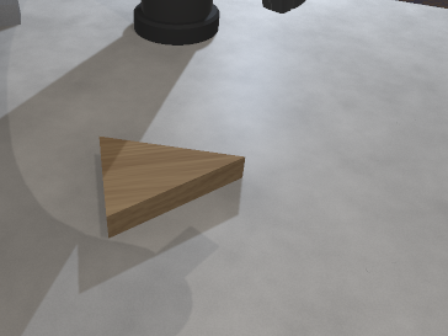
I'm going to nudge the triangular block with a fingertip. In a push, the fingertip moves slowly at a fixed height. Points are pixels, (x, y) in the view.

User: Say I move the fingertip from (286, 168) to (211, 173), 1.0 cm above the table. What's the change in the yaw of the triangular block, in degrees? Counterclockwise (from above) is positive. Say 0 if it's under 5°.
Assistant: 10
